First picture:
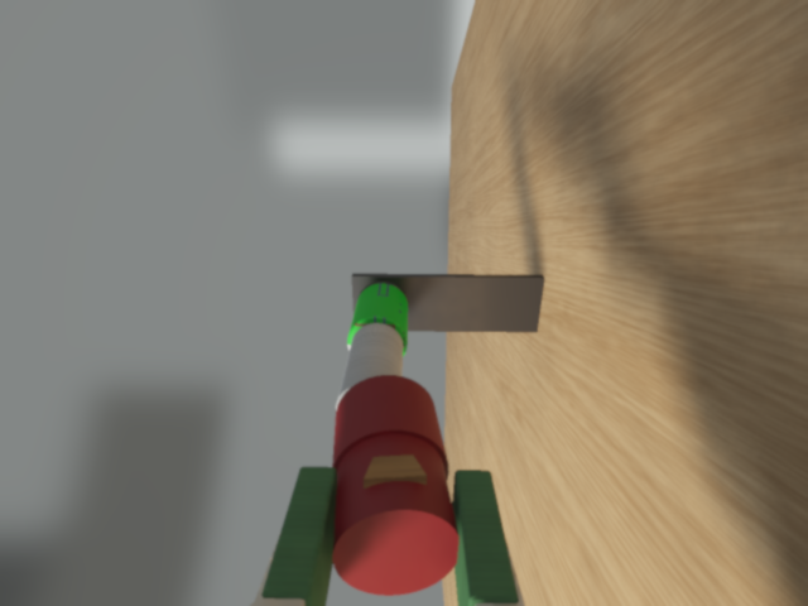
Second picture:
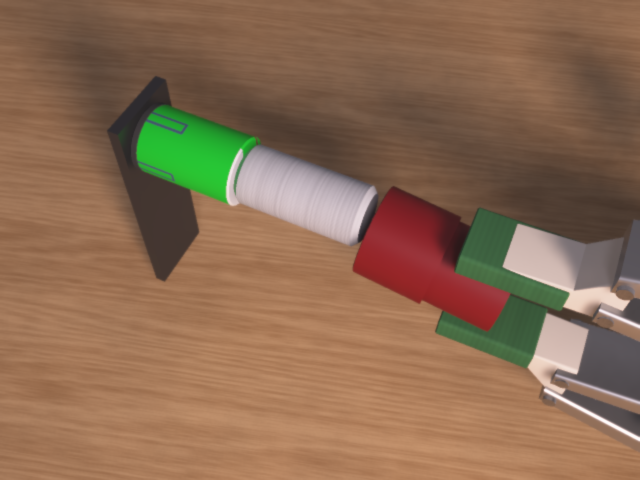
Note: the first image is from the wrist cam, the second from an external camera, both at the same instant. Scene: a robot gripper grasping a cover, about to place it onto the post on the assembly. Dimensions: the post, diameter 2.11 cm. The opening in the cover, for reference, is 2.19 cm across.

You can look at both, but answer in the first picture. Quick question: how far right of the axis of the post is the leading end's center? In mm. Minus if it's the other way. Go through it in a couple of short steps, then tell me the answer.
Leading end at (385, 415), post at (367, 414)
Gap along the axis ≈ 1.8 mm
Pushed straight on, it lands at (386, 412)
Its miss has a component of 18.0 px right
Scale that way ≈ 3.13 px/mm
Offset = 18.0 / 3.13 = 5.8 mm
Final answer: 5.8
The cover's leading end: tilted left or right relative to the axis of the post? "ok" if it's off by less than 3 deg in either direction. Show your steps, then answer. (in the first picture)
Leading end at (385, 415)
30 mm back along its center line: (392, 492)
If it were straight, that would be at (380, 490)
The difference has a component of 12.4 px right
At about 3.89 px/mm, that's 12.4 / 3.89 = 3.2 mm
Its back end leans asin(3.2 / 30) = 6° that way, so its leading end points left
Final answer: left
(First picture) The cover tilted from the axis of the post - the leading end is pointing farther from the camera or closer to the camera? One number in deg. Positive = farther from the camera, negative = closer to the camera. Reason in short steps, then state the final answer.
If it were straight, the cover would be seen about 39° from end-on
It's seen about 40° from end-on
Its back end leans 40 - 39 = 1° farther from the camera, so its leading end points closer to the camera
Final answer: -1
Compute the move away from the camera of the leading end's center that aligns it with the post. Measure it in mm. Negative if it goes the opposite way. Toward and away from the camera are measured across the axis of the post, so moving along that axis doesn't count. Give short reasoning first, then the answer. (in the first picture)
The first picture: leading end at (385, 415), post at (367, 414)
The second picture: leading end at (372, 228), post at (368, 218)
Let g be the gap along the axis, d the offset away from the first picture's camera, and s the offset to the right in the first picture
s ≈ 5.8 mm
In the first picture it looks -0.2 mm out along the axis: 0.62 g + 0.78 d - 0.02 s = -0.2
In the second picture it looks 2.7 mm out along the axis: 0.98 g - 0.12 d + 0.14 s = 2.7
Solving: g = 1.7 mm, d = -1.5 mm
Final answer: 1.5
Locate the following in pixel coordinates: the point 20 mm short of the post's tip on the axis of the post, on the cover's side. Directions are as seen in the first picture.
(361, 459)
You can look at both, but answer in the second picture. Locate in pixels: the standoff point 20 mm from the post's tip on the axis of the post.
(425, 240)
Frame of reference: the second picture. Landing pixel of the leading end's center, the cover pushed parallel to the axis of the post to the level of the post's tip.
(368, 226)
